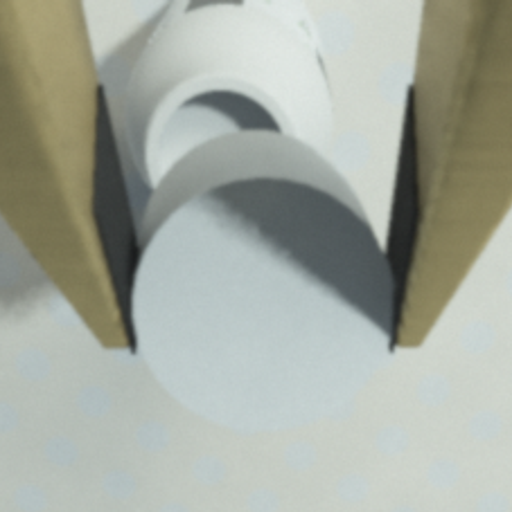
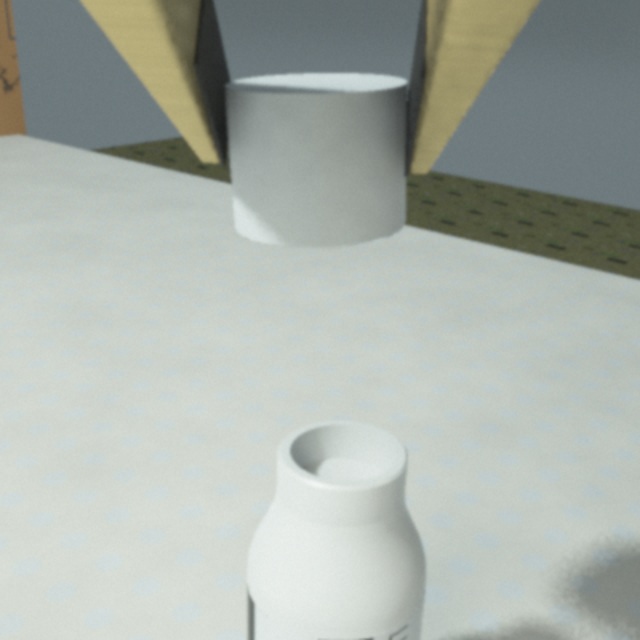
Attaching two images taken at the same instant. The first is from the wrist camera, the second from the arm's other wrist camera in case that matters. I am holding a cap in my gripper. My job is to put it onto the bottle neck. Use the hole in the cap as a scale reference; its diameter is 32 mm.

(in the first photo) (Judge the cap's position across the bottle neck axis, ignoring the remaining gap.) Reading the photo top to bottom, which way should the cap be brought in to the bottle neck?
Toward the top
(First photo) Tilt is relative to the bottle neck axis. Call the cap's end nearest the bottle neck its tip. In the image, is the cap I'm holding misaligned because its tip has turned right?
No
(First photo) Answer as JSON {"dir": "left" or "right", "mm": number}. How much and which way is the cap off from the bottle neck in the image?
{"dir": "right", "mm": 7.1}
